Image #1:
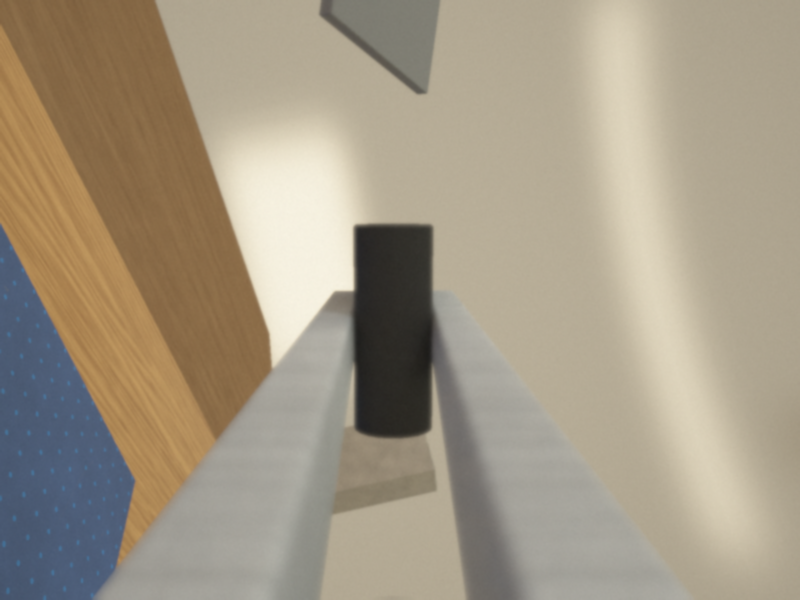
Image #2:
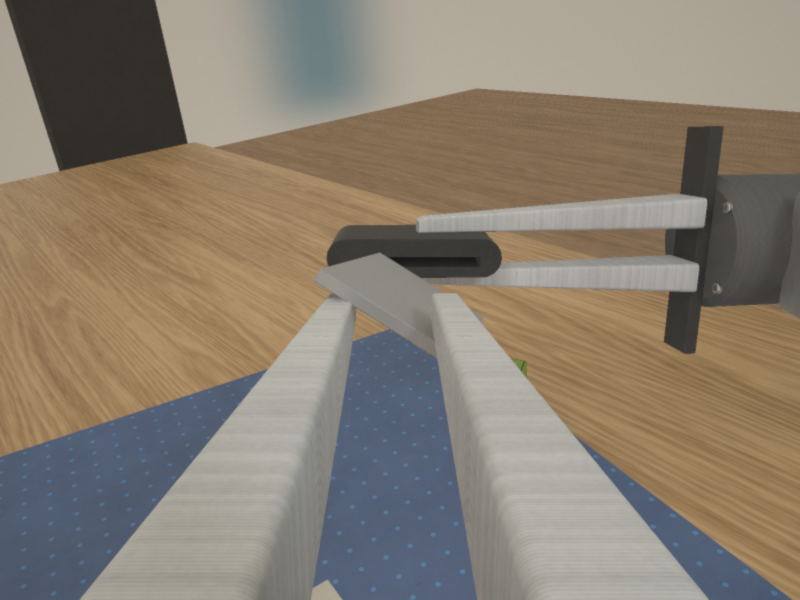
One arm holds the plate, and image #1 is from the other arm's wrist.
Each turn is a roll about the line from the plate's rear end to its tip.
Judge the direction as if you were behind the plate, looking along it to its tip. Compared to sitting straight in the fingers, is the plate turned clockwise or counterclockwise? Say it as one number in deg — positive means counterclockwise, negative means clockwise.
-31
